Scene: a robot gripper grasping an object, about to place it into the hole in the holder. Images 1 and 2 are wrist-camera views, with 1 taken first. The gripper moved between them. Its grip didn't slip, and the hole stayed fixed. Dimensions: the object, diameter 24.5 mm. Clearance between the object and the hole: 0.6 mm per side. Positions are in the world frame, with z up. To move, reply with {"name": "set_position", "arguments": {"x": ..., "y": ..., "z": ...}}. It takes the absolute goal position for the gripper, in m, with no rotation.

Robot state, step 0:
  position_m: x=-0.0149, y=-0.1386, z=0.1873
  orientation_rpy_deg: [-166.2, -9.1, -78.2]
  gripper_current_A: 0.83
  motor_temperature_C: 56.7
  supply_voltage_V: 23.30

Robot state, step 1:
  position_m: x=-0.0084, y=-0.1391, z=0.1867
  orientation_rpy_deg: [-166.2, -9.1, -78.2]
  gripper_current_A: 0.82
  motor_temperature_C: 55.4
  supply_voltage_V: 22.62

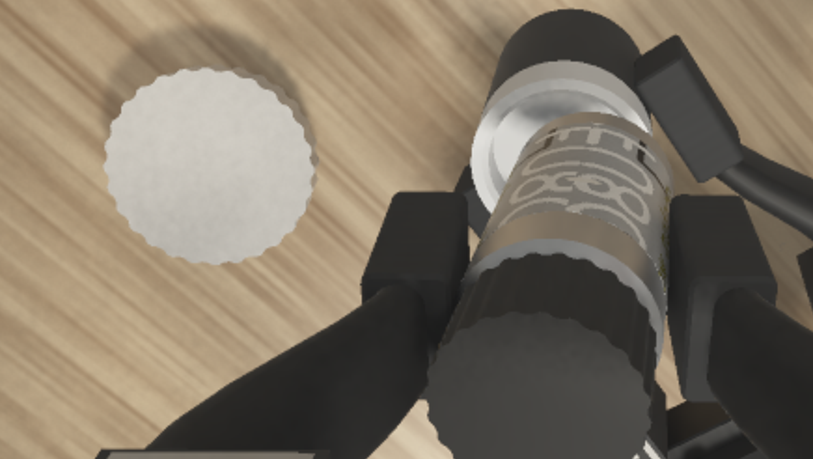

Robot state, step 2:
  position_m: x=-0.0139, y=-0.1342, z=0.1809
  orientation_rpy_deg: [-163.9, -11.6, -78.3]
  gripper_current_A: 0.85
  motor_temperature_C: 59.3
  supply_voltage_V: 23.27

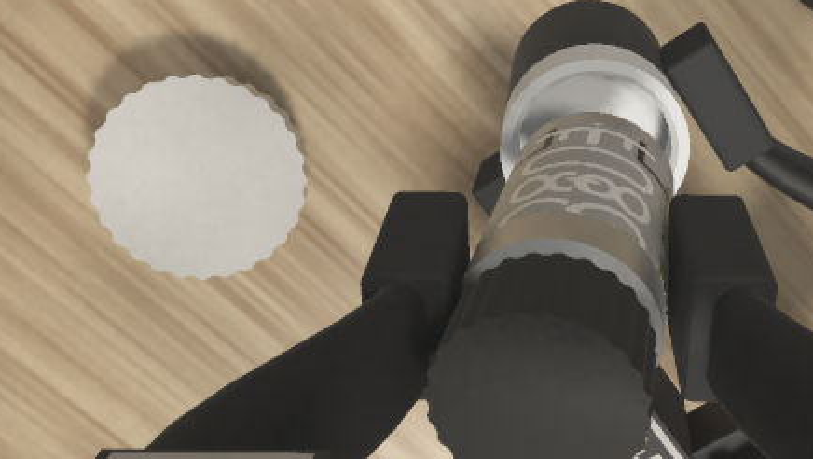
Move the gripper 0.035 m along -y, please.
{"name": "set_position", "arguments": {"x": -0.0139, "y": -0.1692, "z": 0.1809}}

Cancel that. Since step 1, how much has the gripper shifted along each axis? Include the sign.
x=-0.0055, y=0.0049, z=-0.0058

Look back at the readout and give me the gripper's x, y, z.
x=-0.0139, y=-0.1342, z=0.1809

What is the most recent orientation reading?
[-163.9, -11.6, -78.3]
